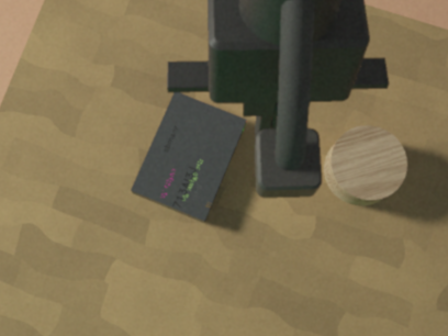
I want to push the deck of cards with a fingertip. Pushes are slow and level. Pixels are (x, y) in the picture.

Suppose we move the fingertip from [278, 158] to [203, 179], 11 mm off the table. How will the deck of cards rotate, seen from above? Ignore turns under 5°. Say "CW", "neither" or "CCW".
CW
